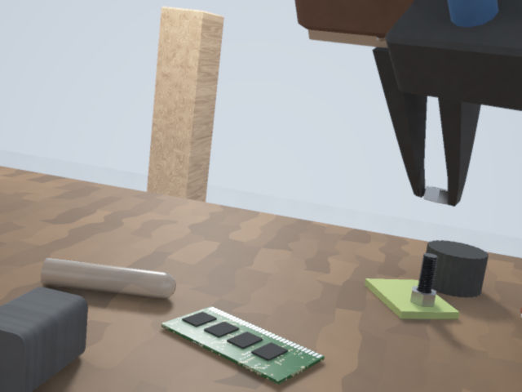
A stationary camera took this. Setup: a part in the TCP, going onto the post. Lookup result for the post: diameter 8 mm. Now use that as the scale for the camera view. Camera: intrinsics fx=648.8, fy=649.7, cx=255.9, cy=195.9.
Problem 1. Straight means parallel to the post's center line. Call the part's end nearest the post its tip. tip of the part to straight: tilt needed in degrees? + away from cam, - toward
+6°

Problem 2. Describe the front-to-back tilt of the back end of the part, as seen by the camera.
Leaning away from the camera

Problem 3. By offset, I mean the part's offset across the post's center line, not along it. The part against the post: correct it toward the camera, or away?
away

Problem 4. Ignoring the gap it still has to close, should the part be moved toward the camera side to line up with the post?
No

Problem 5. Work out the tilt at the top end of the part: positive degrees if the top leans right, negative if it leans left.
+4°

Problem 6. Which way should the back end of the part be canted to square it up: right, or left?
It should be canted left.

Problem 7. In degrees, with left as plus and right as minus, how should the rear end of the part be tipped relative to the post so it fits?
+4°

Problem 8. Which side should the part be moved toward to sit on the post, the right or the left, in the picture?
right

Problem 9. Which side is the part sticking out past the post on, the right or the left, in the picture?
left

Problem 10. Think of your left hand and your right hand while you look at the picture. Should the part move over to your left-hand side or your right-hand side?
It should move over to the right-hand side.
